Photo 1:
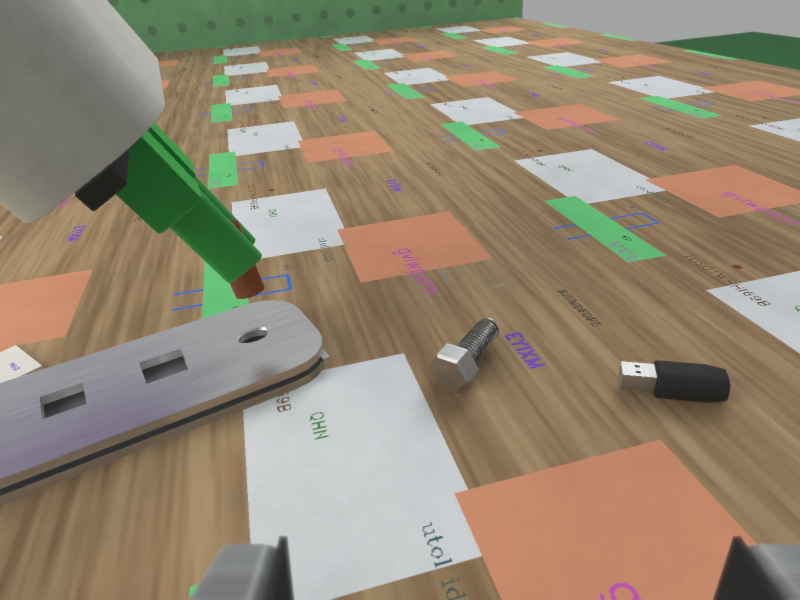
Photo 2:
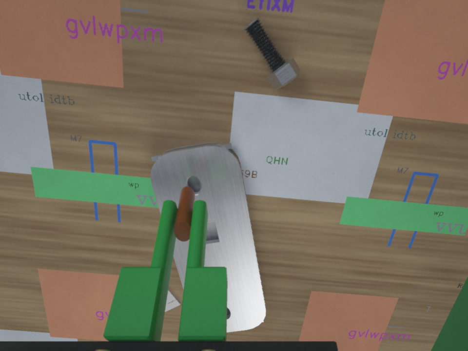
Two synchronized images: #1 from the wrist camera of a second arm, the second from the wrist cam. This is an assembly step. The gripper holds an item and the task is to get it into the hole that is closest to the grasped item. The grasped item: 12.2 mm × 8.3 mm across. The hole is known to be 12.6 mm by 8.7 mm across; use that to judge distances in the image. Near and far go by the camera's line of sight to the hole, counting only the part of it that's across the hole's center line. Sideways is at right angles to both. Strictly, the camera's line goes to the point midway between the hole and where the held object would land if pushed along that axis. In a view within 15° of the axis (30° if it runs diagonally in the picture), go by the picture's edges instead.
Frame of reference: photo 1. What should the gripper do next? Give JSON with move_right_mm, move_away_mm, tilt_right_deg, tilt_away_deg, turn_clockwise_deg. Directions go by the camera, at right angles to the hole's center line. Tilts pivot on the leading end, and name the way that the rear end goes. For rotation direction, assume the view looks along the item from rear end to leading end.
{"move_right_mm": -2.7, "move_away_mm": -0.7, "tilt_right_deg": 9, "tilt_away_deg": 5, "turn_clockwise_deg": -10}
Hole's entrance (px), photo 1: (253, 335)
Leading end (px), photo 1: (250, 291)
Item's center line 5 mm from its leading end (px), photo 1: (246, 281)
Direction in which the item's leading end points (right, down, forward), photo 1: [0.17, 0.77, 0.61]
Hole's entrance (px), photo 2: (193, 185)
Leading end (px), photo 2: (187, 195)
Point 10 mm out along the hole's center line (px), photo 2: (191, 192)
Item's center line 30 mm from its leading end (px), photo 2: (183, 230)
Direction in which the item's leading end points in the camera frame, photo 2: [-0.08, -0.49, 0.87]
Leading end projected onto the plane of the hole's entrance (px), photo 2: (192, 181)
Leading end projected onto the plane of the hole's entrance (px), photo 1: (259, 332)
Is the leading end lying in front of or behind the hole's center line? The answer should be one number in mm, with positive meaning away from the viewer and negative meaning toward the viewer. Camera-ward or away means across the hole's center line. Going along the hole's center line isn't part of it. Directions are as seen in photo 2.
-2.3
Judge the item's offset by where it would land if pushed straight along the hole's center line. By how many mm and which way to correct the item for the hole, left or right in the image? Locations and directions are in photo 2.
1.5 mm right
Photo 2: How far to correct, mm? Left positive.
-1.5 mm
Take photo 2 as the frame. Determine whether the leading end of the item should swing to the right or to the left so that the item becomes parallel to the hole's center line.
Right
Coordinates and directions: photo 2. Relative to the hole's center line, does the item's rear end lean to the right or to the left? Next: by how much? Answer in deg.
Right, 7°
